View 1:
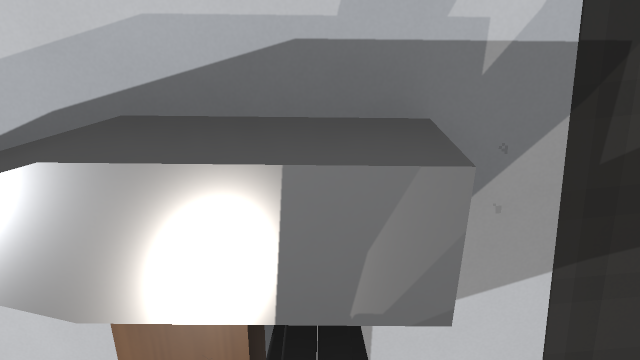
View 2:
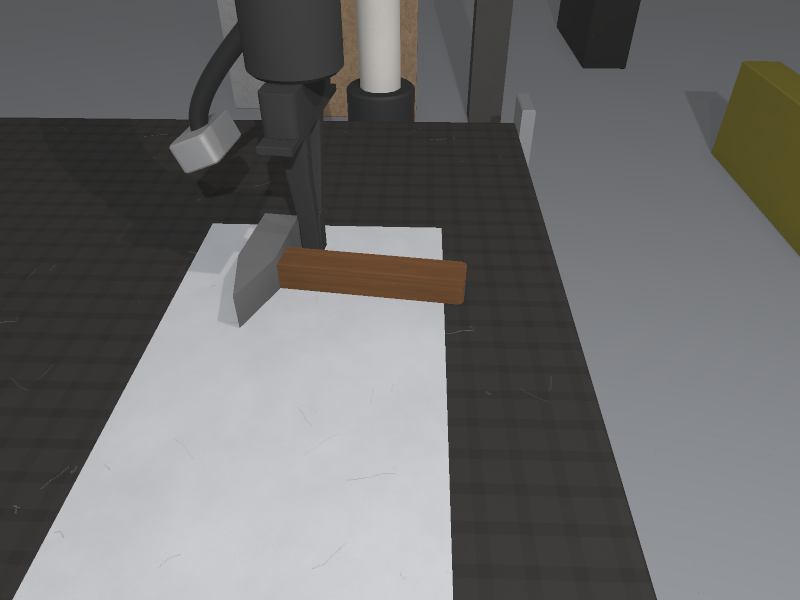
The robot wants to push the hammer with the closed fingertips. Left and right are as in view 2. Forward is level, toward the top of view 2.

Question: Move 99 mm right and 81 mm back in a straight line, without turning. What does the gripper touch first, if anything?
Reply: The hammer
